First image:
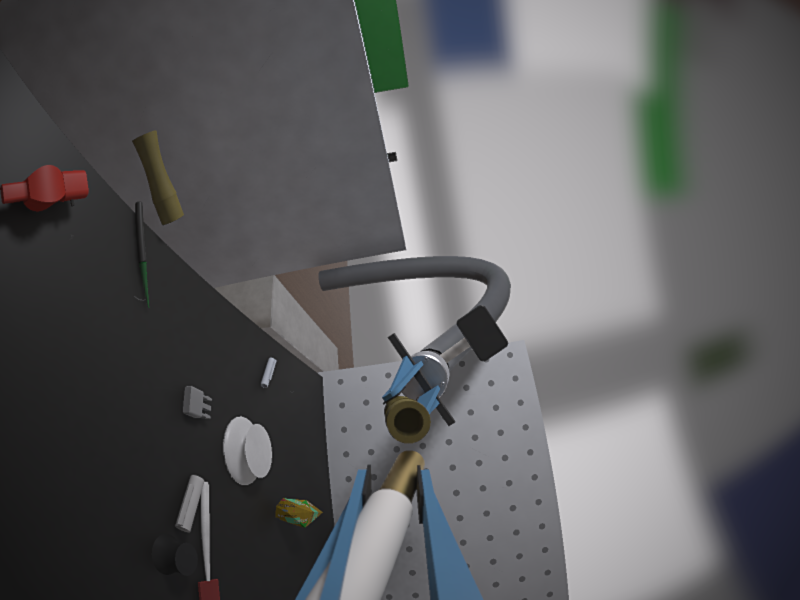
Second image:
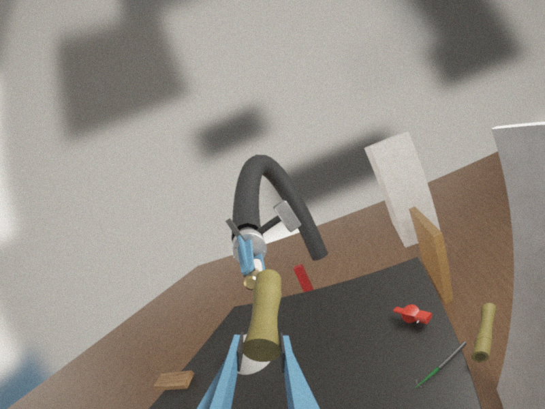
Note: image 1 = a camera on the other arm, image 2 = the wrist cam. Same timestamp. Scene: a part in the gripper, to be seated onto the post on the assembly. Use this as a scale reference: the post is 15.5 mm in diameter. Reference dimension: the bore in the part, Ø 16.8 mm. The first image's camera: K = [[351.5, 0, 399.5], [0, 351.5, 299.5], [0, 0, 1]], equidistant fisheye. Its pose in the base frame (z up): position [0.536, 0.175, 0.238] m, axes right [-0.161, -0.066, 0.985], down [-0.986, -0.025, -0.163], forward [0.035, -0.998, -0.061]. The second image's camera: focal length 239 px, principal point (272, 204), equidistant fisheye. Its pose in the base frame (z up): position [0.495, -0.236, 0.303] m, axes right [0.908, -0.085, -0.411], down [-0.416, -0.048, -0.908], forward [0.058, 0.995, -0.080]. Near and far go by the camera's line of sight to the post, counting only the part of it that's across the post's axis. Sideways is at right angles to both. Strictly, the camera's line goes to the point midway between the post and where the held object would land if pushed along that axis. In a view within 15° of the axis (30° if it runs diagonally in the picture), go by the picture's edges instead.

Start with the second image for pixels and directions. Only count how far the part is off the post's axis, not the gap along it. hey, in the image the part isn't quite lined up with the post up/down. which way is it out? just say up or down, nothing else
up
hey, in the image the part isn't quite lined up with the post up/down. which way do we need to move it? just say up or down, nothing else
down
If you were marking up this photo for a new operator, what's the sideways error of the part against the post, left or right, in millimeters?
Right, 17.5 mm
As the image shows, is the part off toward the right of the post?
Yes
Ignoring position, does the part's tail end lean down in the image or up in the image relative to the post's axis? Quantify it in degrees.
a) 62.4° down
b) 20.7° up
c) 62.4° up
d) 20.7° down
d
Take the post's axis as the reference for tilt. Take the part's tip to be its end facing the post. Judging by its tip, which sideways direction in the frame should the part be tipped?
Left
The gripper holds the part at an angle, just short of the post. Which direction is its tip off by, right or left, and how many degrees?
Right, 3.3 degrees
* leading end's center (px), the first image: (408, 422)
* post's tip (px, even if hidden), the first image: (411, 461)
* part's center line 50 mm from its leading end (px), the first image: (403, 415)
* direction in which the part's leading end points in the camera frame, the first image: [0.05, -0.25, -0.97]
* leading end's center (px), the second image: (268, 279)
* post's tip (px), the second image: (251, 283)
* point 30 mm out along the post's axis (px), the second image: (249, 291)
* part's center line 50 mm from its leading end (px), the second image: (264, 313)
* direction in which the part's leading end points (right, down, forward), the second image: [0.04, -0.27, 0.96]
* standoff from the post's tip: 13.0 mm
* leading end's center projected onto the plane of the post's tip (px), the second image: (268, 277)
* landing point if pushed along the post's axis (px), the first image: (404, 430)
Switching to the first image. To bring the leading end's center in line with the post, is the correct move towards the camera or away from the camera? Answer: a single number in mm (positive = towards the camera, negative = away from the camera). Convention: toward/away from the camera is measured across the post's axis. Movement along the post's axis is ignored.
-15.4
